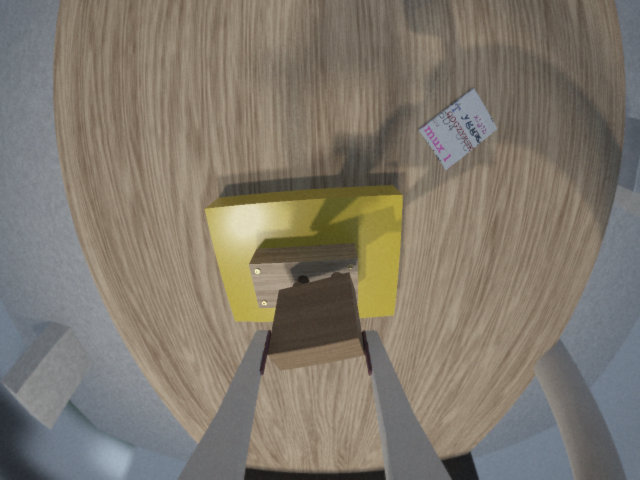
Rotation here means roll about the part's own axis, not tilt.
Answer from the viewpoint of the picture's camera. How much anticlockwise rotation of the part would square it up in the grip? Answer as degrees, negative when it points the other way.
-18

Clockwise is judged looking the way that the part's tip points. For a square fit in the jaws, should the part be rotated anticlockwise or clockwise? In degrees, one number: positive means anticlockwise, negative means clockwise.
-18

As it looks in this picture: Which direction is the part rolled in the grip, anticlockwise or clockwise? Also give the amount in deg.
Anticlockwise, 18 degrees
